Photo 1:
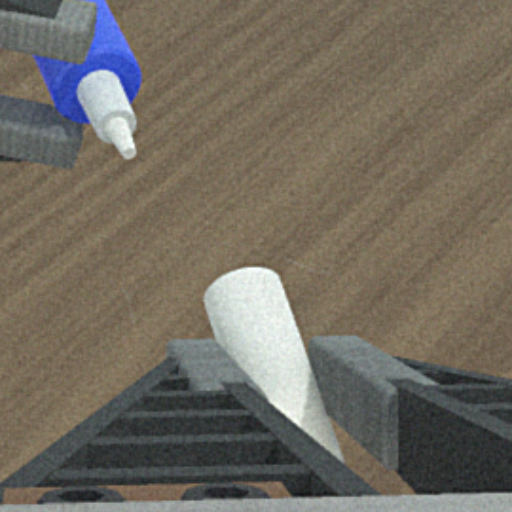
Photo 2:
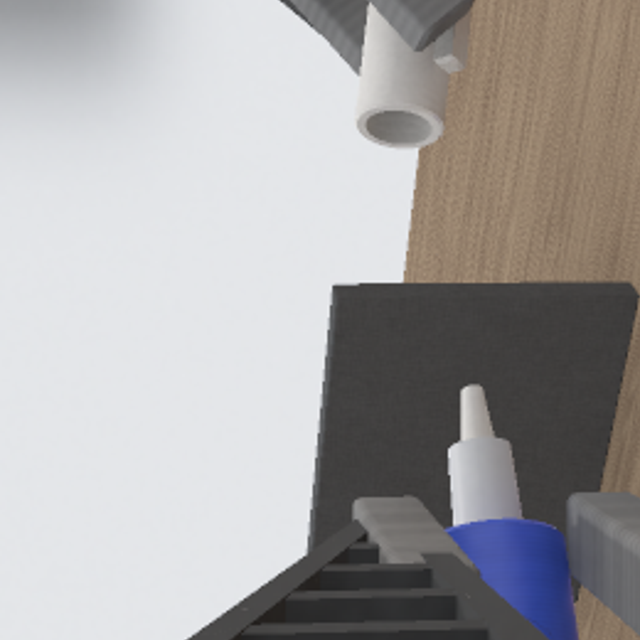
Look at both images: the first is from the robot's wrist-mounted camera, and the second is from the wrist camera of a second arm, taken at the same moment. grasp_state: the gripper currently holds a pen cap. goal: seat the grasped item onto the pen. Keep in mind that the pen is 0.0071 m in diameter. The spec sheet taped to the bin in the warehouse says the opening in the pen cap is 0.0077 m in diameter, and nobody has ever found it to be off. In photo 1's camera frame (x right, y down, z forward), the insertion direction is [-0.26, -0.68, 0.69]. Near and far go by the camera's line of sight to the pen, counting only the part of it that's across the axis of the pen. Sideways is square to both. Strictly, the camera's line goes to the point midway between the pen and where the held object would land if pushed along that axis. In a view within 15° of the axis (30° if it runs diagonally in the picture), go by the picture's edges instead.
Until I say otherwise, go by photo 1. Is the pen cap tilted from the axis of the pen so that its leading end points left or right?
Right
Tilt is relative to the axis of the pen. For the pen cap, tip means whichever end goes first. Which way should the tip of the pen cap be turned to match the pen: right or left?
Left
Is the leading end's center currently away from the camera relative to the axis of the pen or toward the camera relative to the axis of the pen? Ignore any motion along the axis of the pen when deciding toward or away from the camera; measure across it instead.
Toward
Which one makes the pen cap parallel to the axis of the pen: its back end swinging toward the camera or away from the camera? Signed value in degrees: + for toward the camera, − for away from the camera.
+8
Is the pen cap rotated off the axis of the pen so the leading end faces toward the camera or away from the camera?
Toward
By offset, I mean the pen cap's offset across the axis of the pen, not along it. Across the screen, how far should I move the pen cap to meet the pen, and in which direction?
6 mm to the left
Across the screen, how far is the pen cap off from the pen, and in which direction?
6 mm to the right
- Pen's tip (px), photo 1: (129, 153)
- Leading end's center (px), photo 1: (241, 289)
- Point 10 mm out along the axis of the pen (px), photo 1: (149, 196)
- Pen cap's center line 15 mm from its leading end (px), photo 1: (273, 386)
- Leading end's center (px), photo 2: (398, 127)
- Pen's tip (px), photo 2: (472, 389)
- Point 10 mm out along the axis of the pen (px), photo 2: (462, 303)
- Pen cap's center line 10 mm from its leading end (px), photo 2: (407, 53)
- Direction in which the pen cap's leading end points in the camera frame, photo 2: [-0.13, 0.92, -0.36]
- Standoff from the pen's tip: 35 mm
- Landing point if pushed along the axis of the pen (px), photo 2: (428, 406)
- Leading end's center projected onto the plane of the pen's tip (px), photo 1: (158, 128)
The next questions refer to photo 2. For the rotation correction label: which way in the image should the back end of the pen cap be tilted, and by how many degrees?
Left, 11°
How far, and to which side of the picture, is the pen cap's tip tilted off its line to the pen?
11° to the left
